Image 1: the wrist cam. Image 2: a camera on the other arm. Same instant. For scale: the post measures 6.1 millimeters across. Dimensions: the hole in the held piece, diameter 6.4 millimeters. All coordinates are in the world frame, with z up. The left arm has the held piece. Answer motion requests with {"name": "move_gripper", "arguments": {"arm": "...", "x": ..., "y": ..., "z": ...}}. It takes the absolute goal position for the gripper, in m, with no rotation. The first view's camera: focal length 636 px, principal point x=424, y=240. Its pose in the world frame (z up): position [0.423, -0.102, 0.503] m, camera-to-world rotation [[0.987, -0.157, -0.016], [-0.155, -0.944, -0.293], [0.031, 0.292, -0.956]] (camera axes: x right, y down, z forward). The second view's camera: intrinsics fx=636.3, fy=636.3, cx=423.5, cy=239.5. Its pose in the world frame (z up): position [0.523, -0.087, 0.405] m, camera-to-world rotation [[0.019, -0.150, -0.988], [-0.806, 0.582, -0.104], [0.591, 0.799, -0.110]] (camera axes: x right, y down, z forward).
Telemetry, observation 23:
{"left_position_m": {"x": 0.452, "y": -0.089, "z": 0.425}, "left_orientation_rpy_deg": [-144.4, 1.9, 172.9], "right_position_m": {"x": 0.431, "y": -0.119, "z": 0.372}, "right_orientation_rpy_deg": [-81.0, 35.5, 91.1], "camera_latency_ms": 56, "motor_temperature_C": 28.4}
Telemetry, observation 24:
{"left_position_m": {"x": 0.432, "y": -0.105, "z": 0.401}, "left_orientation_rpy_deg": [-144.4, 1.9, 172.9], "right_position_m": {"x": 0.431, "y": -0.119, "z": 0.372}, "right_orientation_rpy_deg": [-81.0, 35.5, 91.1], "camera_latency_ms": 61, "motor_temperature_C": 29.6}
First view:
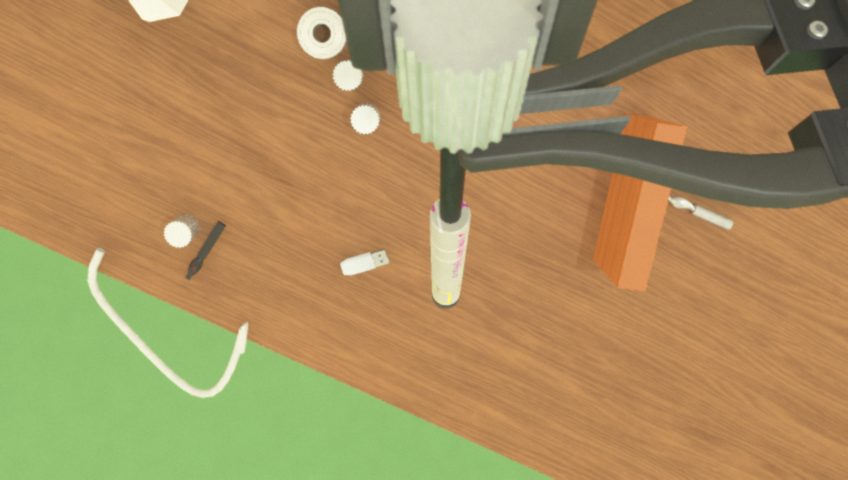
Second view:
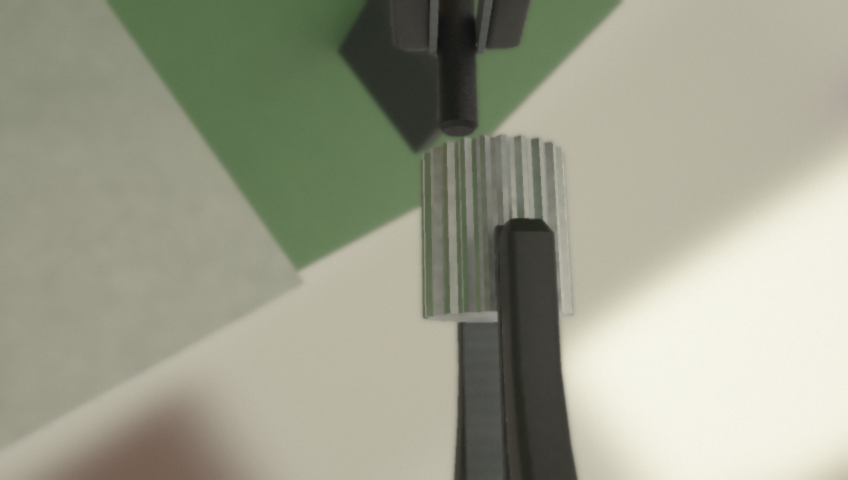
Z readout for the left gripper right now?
0.401
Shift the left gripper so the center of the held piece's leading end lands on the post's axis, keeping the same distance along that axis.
{"name": "move_gripper", "arguments": {"arm": "left", "x": 0.432, "y": -0.101, "z": 0.398}}
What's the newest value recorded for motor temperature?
29.6 C
